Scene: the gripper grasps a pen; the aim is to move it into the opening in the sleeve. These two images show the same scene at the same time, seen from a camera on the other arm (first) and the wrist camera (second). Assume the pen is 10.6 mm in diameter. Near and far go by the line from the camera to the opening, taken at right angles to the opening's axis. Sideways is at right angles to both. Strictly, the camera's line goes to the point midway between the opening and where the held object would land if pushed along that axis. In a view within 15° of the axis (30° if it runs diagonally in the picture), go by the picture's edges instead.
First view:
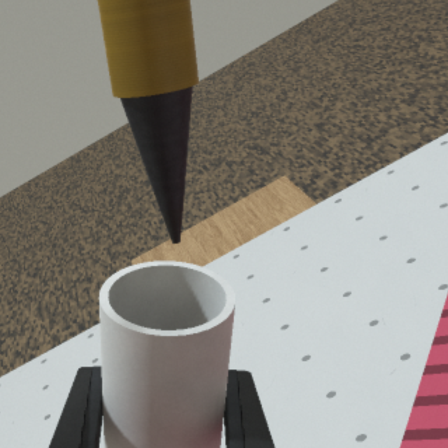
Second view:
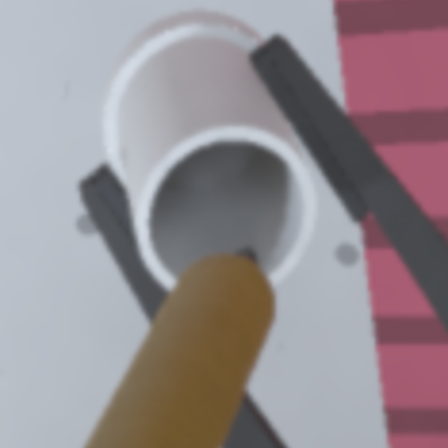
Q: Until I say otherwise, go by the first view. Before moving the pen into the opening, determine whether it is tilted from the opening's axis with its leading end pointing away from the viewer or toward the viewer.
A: toward
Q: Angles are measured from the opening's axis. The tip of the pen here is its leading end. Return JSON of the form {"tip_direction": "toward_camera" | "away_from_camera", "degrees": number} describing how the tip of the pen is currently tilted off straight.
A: {"tip_direction": "toward_camera", "degrees": 11}
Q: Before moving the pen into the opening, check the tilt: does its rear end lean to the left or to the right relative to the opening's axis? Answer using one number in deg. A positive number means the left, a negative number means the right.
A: 10
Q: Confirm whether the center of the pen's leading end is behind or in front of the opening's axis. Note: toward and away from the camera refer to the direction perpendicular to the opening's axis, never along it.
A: in front
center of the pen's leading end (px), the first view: (176, 242)
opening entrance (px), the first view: (167, 295)
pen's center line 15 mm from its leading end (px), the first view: (160, 126)
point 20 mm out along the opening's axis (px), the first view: (171, 161)
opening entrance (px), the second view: (225, 217)
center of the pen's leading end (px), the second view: (249, 251)
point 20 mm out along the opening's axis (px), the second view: (245, 282)
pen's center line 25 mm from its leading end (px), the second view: (214, 324)
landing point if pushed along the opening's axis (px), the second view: (240, 222)
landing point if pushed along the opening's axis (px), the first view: (173, 301)
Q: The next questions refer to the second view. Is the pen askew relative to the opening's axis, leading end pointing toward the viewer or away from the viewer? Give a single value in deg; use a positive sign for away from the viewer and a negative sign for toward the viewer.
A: 8
